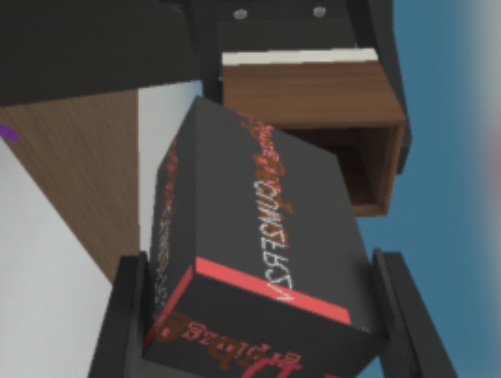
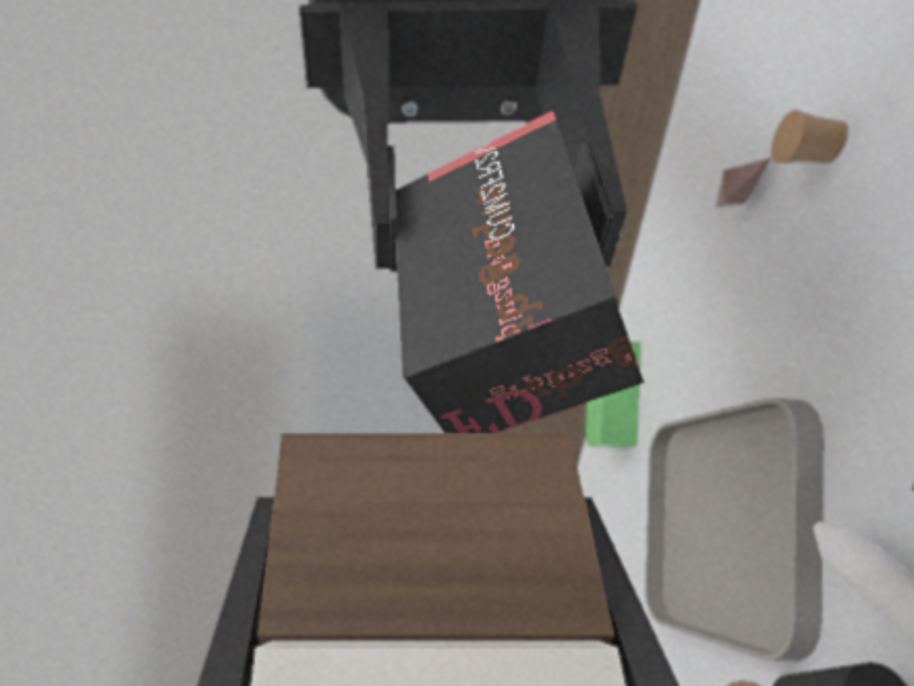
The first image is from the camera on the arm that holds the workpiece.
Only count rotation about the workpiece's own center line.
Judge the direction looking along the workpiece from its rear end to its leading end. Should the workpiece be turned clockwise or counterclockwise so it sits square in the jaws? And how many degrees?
counterclockwise, 27.4°
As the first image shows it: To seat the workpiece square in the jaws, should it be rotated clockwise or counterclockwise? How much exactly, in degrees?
counterclockwise, 27.4°
